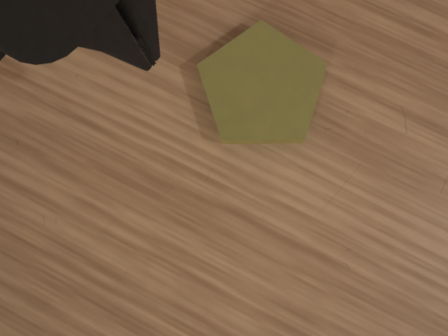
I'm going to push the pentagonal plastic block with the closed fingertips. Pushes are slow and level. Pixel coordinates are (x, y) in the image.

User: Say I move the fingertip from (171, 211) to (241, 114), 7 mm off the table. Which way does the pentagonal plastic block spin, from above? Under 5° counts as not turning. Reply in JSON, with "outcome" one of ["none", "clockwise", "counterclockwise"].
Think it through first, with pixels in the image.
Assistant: In the image, it goes mostly up.
The center of mass is at (262, 87).
The push's line passes through the center of mass.
Pushing up, through the center of mass, slides it with almost no turn.
Answer: {"outcome": "none"}
